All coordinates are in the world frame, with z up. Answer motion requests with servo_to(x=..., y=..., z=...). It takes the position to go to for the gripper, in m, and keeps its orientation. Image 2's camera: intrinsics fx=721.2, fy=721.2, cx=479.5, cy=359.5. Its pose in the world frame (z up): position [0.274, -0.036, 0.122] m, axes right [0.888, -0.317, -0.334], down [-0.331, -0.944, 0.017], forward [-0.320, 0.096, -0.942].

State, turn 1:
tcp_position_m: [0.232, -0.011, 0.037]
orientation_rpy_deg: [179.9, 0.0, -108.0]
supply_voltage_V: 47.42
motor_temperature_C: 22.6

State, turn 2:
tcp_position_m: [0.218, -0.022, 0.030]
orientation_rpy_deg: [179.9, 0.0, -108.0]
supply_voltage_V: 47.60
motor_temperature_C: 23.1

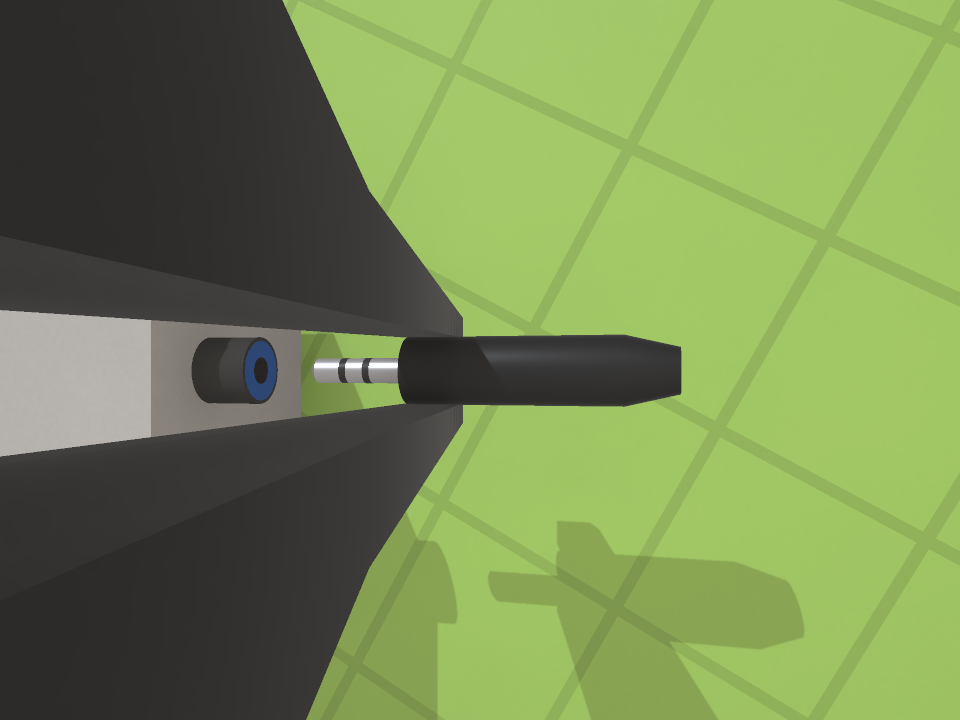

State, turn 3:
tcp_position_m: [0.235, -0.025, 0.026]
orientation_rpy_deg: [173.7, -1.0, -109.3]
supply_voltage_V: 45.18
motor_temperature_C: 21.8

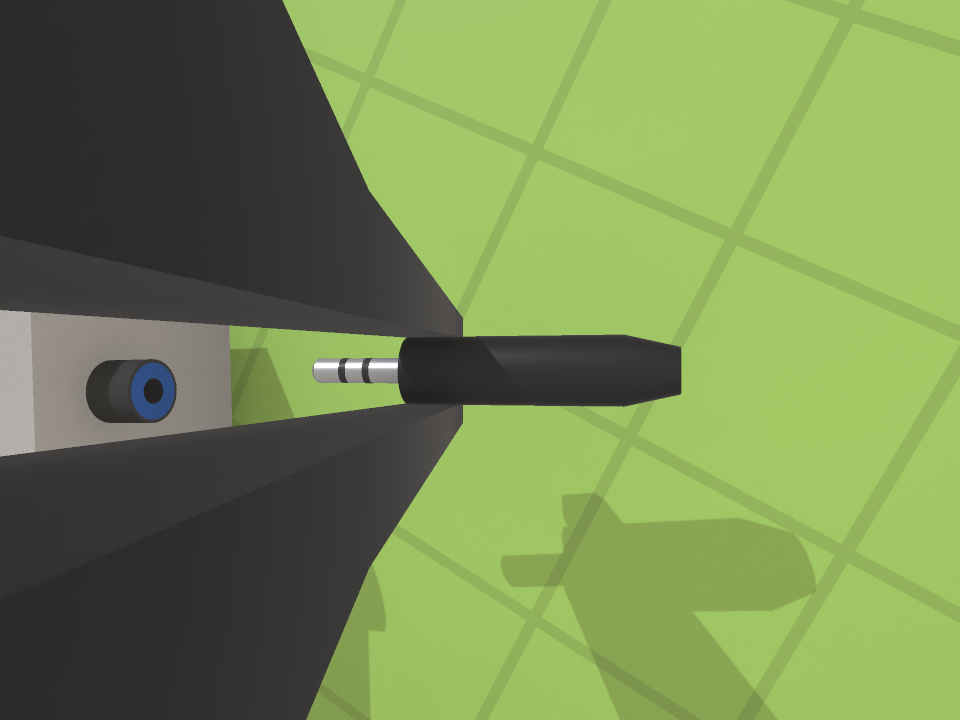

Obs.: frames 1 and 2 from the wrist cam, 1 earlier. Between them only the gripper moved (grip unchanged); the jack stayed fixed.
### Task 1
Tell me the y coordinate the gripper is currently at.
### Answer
-0.025

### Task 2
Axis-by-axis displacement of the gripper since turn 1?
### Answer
[0.003, -0.014, -0.011]
